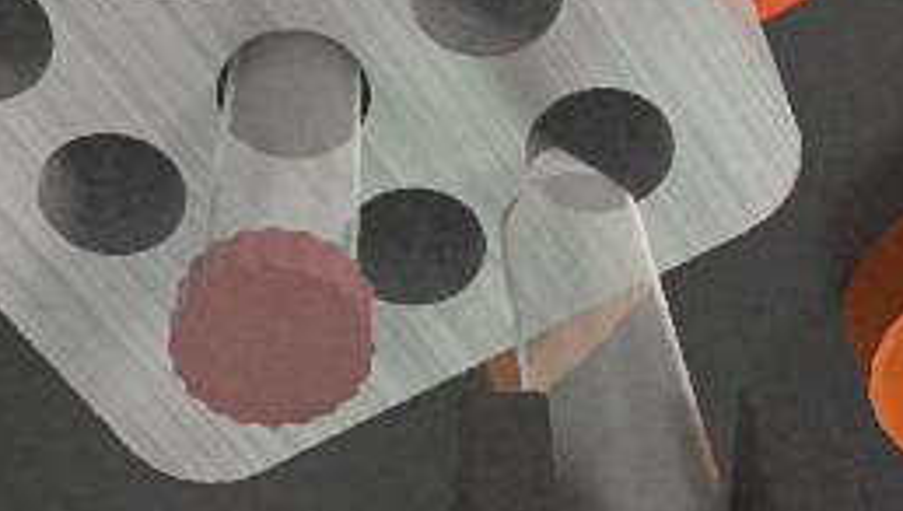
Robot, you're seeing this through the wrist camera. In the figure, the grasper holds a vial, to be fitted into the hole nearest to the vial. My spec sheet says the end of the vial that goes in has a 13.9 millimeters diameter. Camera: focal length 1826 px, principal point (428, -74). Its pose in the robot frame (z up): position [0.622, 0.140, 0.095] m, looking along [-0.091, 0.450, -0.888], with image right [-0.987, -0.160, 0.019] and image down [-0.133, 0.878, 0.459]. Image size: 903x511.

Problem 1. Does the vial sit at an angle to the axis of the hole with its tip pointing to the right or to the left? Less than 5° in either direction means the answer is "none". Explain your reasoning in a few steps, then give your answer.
Tip at (553, 162)
30 mm back along its center line: (597, 348)
If it were straight, that would be at (580, 360)
The difference has a component of 17.8 px to the right
At about 11.49 px/mm, that's 17.8 / 11.49 = 1.5 mm
Its rear end leans asin(1.5 / 30) = 3° that way, so its tip points to the left
So: none

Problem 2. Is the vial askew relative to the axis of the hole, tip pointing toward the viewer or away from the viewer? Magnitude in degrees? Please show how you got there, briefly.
If it were straight, the vial would be seen about 35° from end-on
It's seen about 33° from end-on
Its rear end leans 35 - 33 = 2° toward the viewer, so its tip points away from the viewer
So: 2° away

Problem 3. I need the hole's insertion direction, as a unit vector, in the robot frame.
[0.00, 0.00, -1.00]

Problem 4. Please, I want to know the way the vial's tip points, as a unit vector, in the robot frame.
[0.04, 0.05, -1.00]

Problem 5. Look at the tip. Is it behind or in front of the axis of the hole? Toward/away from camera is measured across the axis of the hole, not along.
in front

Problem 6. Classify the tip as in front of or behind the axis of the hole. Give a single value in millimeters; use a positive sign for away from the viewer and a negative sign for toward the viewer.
-2.2

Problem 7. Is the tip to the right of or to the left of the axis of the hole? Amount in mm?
4.9 mm left

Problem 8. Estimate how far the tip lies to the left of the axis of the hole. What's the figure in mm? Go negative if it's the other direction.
4.9
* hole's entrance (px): (599, 151)
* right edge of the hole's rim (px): (674, 140)
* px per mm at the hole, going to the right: 9.6
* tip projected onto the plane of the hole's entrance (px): (550, 140)
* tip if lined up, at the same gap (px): (603, 173)
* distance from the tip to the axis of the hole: 5.4 mm
